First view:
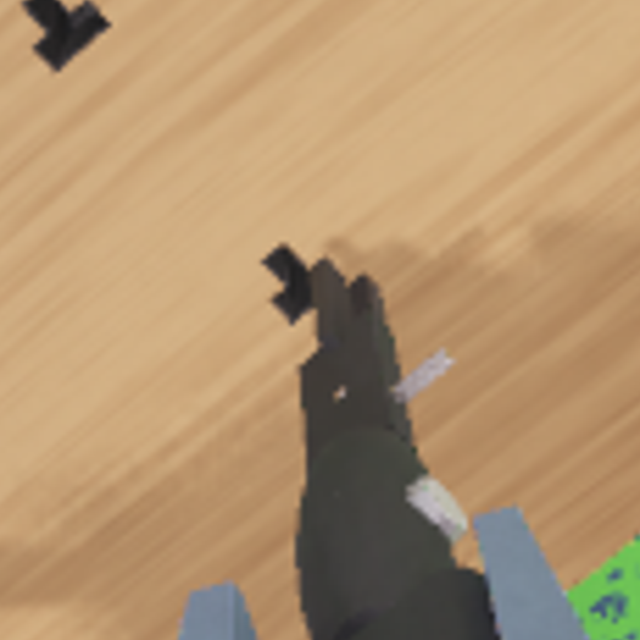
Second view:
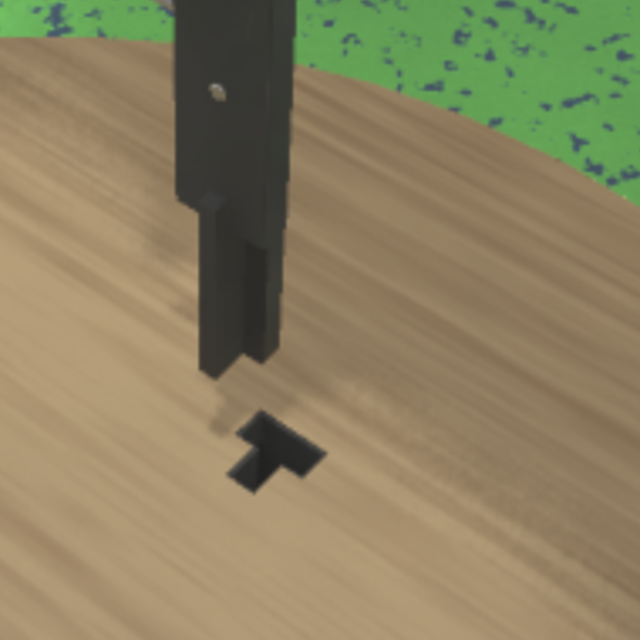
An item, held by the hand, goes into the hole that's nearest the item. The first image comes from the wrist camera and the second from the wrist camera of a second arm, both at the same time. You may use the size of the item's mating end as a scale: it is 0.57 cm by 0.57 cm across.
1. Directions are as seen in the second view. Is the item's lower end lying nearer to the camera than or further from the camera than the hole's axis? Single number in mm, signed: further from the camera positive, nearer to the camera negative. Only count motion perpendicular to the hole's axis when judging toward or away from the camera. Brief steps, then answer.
The second view: tip at (229, 354), hole at (267, 457)
The first view: tip at (336, 284), hole at (296, 277)
Let g be the gap along the axis, d the offset away from the second view's camera, and s the offset to the right in the second view
s ≈ -3.3 mm
In the second view it looks 7.9 mm out along the axis: 0.59 g + 0.8 d + 0.01 s = 7.9
In the first view it looks 3.6 mm across the axis (right is positive): 0.96 d - 0.28 s = 3.6
Solving: g = 9.7 mm, d = 2.8 mm
Final answer: 2.8
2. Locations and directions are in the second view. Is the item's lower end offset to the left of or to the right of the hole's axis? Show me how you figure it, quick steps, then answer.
Tip at (229, 354), hole at (267, 457)
Gap along the axis ≈ 9.6 mm
Pushed straight in, it lands at (228, 429)
Its miss has a component of 40.0 px to the left
Scale that way ≈ 12.15 px/mm
Offset = 40.0 / 12.15 = 3.3 mm
Final answer: left
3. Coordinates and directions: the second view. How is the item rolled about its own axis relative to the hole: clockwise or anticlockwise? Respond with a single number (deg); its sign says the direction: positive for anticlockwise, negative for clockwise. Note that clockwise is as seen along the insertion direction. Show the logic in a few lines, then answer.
Across its tip, its midline runs from (200, 337) to (257, 372)
Matched to the hole, that would run from (201, 337) to (257, 373)
So it's rolled about 2° anticlockwise
Final answer: 2
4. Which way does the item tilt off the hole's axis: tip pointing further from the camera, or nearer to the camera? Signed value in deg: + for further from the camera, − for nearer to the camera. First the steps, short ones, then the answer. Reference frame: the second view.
Tip at (229, 354)
30 mm back along its center line: (233, 68)
If it were straight, that would be at (233, 68)
The difference has a component of 0.0 px nearer to the camera
At about 9.89 px/mm, that's 0.0 / 9.89 = 0.0 mm
Its tail end leans asin(0.0 / 30) = 0° that way
Final answer: 0
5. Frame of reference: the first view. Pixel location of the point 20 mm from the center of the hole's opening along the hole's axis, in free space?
(302, 352)
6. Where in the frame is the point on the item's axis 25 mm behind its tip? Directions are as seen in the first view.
(350, 388)
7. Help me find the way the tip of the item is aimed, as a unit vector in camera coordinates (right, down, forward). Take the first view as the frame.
[-0.06, -0.51, 0.86]
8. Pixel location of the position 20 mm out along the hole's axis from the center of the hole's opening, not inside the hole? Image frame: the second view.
(273, 295)
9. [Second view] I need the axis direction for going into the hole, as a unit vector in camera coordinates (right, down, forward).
[0.00, 0.69, 0.73]
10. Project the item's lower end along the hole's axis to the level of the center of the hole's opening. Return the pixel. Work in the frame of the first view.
(331, 251)
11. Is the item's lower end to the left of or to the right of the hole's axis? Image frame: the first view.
right
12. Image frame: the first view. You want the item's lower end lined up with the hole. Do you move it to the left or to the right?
left
